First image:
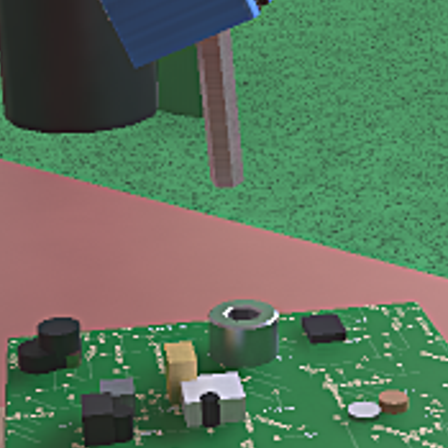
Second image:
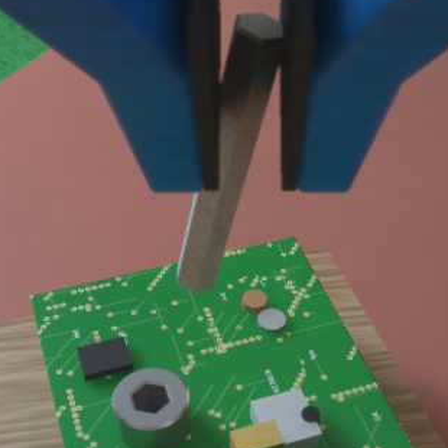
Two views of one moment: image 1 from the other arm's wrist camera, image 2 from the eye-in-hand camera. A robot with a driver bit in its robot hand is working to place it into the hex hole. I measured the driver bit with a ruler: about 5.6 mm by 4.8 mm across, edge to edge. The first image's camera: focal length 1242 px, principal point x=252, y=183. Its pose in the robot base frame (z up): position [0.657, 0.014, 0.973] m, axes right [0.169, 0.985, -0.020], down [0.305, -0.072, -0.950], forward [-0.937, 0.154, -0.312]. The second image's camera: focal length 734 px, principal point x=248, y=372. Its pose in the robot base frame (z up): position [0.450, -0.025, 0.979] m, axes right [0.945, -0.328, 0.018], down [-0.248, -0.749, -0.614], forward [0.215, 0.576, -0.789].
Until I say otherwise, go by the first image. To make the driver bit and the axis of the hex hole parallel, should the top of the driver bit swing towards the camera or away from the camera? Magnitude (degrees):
12° away
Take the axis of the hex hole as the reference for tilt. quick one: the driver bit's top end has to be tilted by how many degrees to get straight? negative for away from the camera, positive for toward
-12°
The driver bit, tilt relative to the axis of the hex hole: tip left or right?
right
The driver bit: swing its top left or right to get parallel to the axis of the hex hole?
right
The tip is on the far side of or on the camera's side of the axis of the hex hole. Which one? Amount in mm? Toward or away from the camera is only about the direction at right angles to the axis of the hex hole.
8 mm to the camera's side
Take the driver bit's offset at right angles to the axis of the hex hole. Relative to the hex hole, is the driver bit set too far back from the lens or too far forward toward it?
Too far forward toward the lens, 8 mm.
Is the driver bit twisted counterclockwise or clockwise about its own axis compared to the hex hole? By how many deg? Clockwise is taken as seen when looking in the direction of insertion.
19° clockwise
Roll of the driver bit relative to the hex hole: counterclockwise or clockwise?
clockwise
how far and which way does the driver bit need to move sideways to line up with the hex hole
2 mm right
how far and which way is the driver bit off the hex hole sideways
2 mm left
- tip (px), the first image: x=227, y=182
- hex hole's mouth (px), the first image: x=242, y=312
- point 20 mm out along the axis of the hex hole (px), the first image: x=240, y=205
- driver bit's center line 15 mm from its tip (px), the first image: x=219, y=100
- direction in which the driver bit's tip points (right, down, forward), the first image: [0.08, 0.86, 0.51]
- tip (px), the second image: x=194, y=279
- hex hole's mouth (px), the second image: x=150, y=396
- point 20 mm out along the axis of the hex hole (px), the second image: x=138, y=311
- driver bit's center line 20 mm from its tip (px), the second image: x=227, y=155
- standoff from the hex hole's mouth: 27 mm
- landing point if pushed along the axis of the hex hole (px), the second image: x=201, y=399
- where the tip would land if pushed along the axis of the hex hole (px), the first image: x=231, y=332
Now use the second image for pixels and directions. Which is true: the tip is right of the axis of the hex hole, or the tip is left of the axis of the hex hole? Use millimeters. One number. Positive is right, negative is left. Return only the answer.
8
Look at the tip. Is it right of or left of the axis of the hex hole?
right
